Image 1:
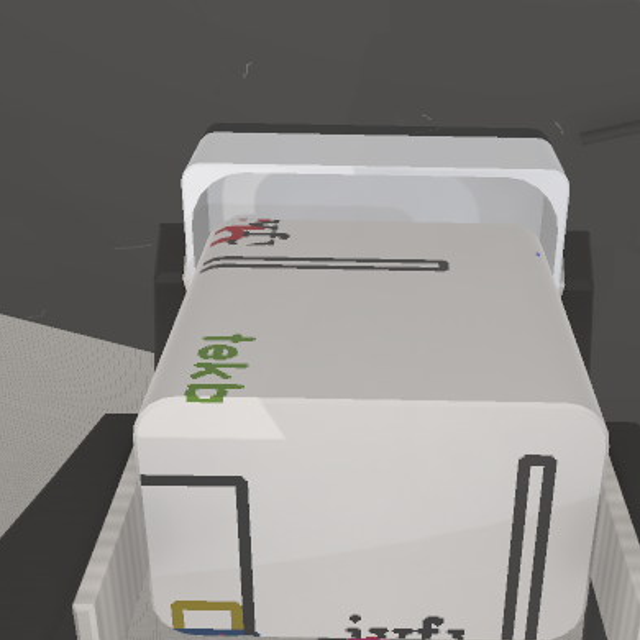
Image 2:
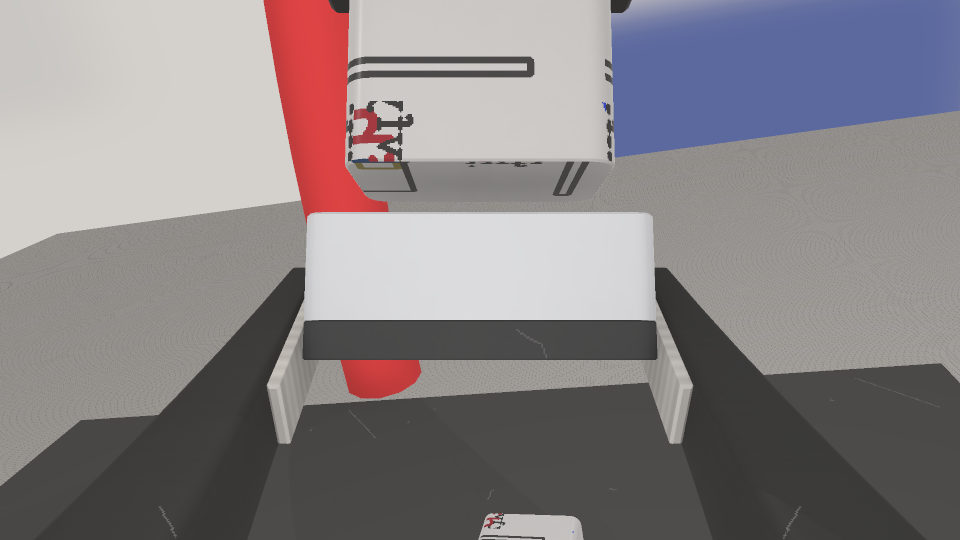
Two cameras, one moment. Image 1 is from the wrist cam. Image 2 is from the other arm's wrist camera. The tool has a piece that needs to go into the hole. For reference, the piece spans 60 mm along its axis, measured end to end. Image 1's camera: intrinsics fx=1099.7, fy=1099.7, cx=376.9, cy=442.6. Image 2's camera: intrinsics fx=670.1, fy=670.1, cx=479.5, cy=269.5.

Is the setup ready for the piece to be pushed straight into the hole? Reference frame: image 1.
Yes. It's lined up and straight, so guide it straight in.
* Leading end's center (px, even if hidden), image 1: (373, 320)
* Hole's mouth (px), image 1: (373, 294)
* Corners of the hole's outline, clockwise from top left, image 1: (188, 171), (563, 178), (539, 403), (204, 397)
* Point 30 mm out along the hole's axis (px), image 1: (372, 372)
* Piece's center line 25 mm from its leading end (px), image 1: (372, 391)
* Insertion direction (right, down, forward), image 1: [0.00, -0.51, 0.86]
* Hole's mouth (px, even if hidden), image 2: (479, 234)
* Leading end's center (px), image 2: (479, 183)
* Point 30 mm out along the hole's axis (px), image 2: (479, 99)
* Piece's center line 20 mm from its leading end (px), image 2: (479, 95)
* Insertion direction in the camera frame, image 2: [0.00, 0.99, -0.13]
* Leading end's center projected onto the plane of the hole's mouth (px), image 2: (479, 234)
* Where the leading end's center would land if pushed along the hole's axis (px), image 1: (373, 294)

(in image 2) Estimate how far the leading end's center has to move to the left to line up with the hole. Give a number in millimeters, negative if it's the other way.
0
